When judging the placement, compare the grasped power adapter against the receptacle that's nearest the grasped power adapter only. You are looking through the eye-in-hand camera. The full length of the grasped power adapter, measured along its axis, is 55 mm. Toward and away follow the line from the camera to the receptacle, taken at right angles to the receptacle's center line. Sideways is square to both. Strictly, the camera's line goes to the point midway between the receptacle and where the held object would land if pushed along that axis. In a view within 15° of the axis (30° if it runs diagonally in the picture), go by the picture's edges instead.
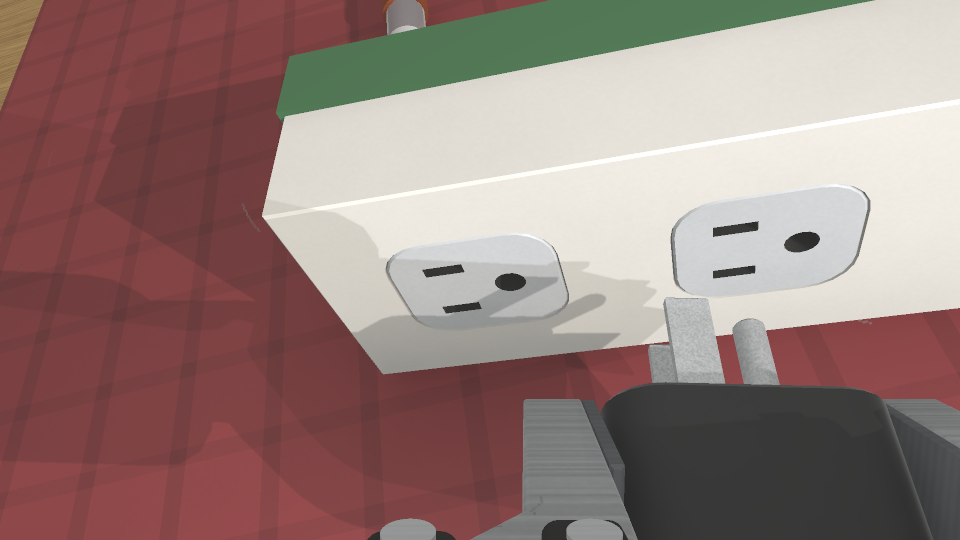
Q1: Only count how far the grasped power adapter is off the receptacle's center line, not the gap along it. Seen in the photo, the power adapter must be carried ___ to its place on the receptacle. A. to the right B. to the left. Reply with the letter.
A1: A

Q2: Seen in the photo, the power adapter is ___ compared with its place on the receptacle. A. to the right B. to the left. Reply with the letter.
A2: B

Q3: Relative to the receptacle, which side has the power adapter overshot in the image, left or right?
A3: Left

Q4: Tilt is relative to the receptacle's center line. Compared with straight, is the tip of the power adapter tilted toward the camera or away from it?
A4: The tip is tilted 3° away from the camera.

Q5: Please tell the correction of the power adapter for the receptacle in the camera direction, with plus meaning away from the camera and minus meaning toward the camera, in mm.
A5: +8.2 mm

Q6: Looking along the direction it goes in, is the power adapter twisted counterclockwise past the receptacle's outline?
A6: No.
